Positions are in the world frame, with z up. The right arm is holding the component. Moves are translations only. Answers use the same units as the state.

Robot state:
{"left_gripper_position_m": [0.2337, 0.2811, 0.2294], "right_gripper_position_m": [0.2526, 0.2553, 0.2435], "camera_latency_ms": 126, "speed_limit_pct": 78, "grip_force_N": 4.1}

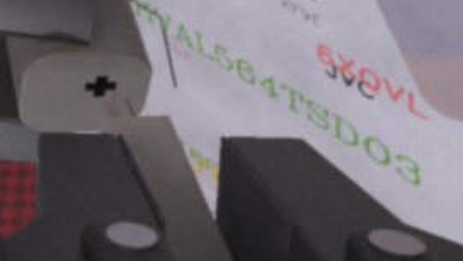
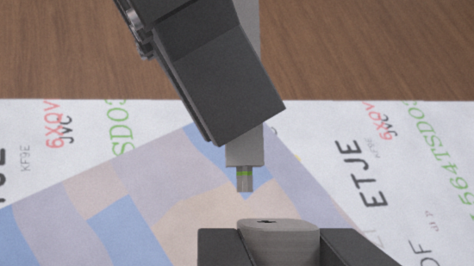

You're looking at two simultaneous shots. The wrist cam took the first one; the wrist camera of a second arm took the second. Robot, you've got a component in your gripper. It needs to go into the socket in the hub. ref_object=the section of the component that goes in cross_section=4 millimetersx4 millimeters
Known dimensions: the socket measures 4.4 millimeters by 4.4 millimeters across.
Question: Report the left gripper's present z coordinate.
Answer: 0.2294
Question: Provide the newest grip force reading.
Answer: 4.1 N
